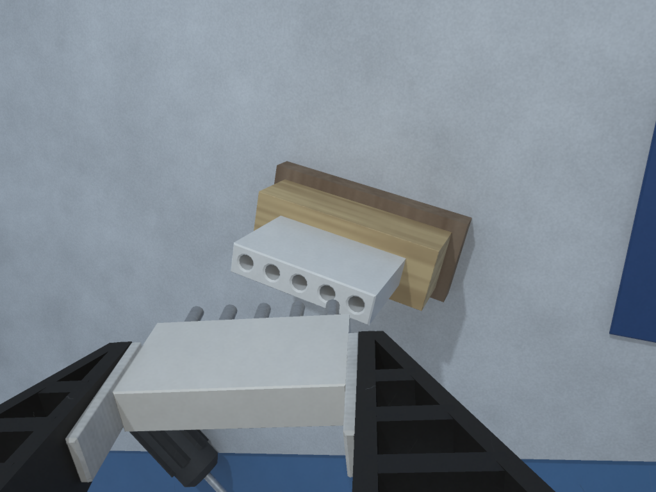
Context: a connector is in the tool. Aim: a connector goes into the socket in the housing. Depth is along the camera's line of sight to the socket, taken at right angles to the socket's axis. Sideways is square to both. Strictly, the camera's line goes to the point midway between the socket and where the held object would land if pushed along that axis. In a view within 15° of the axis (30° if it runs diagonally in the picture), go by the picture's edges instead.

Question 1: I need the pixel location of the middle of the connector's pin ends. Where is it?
(264, 308)
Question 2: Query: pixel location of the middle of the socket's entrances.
(298, 283)
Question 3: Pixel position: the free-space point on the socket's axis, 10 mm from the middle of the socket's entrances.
(280, 299)
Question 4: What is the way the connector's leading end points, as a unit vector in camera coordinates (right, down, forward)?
[0.06, -0.40, 0.91]
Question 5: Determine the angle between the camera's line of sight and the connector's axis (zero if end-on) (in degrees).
32.2°
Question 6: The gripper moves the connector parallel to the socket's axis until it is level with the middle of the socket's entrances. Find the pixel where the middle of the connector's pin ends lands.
(295, 282)
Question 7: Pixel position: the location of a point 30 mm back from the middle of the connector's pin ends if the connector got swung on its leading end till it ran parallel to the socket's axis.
(183, 377)
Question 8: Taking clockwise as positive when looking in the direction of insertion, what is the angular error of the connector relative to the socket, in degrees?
-15.5°
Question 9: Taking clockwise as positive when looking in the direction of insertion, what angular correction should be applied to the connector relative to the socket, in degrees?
15.5°
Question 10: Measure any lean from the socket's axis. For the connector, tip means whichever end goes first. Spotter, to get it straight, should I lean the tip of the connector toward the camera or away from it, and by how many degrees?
Toward the camera, 11.9°
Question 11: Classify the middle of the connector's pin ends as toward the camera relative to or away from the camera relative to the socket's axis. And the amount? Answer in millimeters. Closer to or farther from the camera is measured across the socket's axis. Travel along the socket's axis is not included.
Away, 1 mm
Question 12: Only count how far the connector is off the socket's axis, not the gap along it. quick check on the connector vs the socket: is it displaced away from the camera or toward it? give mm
away from the camera, 1 mm
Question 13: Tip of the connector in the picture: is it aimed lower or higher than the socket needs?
higher
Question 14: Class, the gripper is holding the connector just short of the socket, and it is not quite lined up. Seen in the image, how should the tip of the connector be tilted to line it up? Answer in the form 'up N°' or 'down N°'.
down 16.4°
